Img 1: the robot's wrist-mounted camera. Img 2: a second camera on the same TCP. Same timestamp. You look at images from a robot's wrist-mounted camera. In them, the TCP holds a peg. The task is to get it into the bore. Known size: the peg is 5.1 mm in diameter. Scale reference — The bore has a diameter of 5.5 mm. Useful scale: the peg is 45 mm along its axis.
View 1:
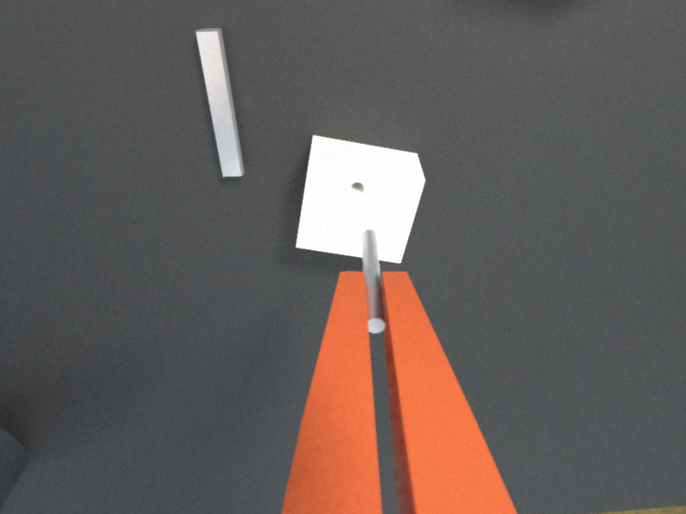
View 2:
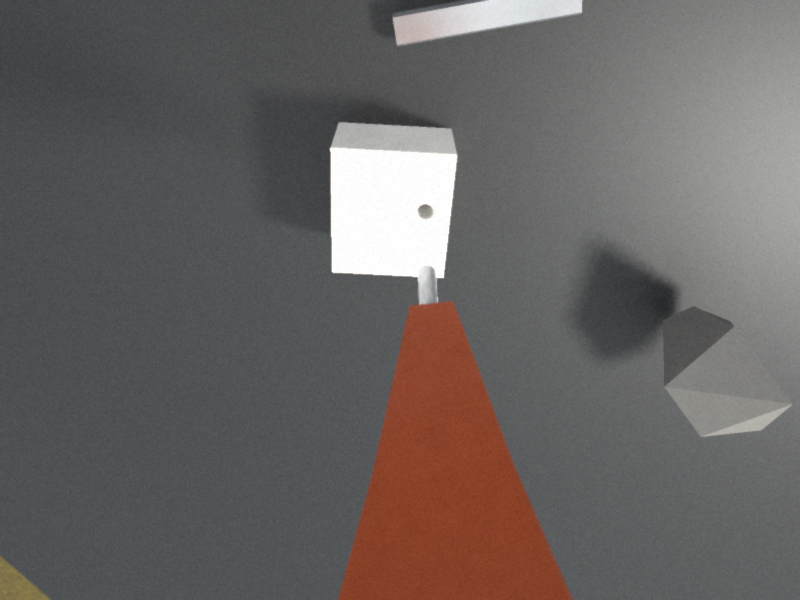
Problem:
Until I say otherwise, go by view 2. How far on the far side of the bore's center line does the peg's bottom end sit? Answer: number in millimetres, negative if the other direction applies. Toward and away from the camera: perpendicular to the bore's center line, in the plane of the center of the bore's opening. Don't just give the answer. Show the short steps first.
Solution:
View 2: tip at [426, 272], bore at [424, 212]
View 1: tip at [368, 235], bore at [357, 189]
Let g be the gap along the axis, d the offset away from view 2's camera, and s the offset to the right in view 2
s ≈ -0.6 mm
In view 2 it looks 17.2 mm out along the axis: 0.42 g + 0.91 d = 17.2
In view 1 it looks 3.2 mm across the axis (right is positive): 1.0 d + 0.1 s = 3.2
Solving: g = 33.9 mm, d = 3.3 mm
Answer: 3.3
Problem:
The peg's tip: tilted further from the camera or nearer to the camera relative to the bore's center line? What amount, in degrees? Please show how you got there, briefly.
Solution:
Tip at [426, 272]
10 mm back along its center line: [427, 291]
If it were straight, that would be at [428, 291]
The difference has a component of 0.0 px nearer to the camera
At about 3.08 px/mm, that's 0.0 / 3.08 = 0.0 mm
Its rear end leans asin(0.0 / 10) = 0° that way
Answer: 0°
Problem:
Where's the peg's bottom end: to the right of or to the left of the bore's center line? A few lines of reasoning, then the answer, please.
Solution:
Tip at [426, 272], bore at [424, 212]
Gap along the axis ≈ 33.6 mm
Pushed straight in, it lands at [423, 221]
Its miss has a component of 1.9 px to the left
Scale that way ≈ 3.0 px/mm
Offset = 1.9 / 3.0 = 0.6 mm
Answer: Left
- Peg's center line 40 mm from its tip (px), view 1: [374, 313]
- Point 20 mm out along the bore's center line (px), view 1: [358, 213]
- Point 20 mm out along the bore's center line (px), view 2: [426, 240]
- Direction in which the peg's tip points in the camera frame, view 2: [0.01, -0.55, 0.83]
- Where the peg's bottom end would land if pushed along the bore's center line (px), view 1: [365, 191]
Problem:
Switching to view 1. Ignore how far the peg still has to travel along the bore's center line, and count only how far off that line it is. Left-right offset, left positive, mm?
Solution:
-3.2 mm
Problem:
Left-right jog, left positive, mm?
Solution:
3.2 mm
